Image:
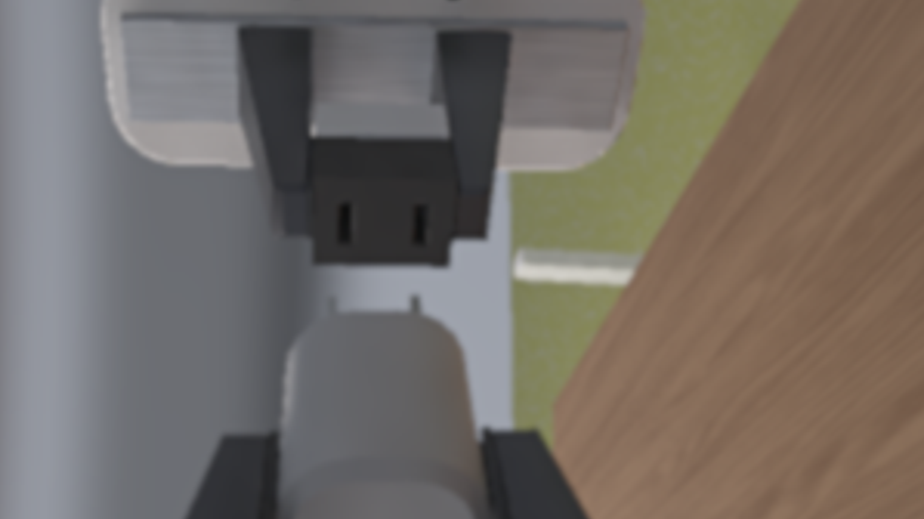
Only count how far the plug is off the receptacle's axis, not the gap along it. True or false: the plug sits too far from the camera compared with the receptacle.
True

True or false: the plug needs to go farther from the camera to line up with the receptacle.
False

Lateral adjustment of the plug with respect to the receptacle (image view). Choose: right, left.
Right

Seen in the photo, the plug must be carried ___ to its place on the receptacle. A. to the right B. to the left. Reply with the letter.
A

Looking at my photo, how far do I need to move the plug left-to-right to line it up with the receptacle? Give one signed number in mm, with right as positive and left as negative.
+2.4 mm
